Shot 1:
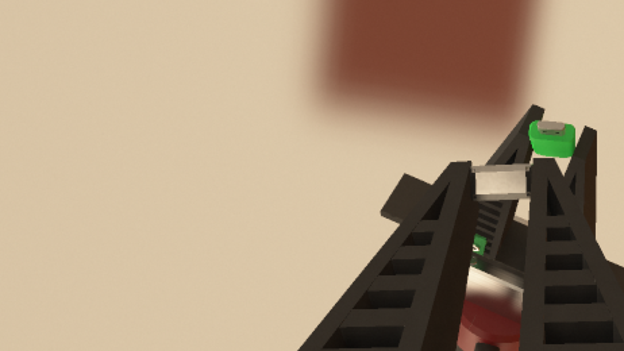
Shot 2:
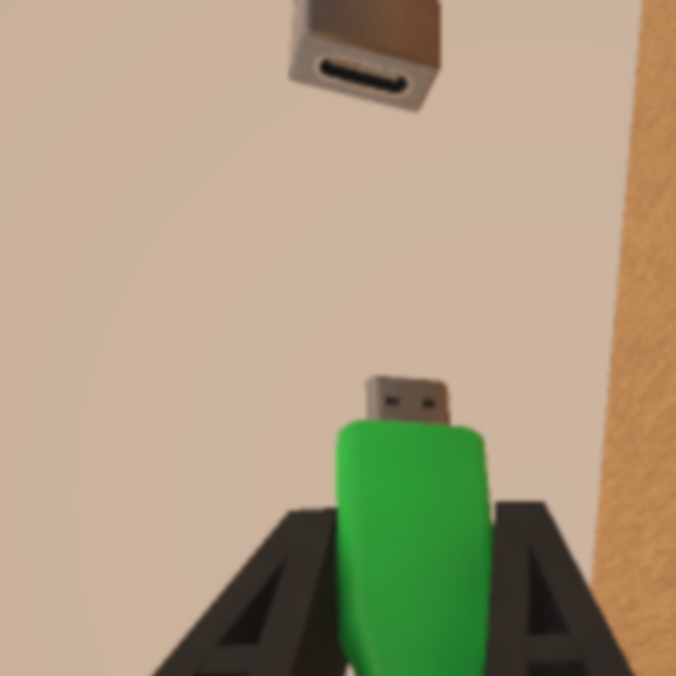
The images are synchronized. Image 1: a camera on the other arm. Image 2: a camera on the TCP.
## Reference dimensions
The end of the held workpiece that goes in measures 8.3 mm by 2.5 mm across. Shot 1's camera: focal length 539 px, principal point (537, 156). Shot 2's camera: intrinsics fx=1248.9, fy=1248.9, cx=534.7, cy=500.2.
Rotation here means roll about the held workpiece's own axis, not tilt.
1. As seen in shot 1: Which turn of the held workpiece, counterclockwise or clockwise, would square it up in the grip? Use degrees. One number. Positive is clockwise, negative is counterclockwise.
17
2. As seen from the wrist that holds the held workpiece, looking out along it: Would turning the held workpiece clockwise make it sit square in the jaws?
No
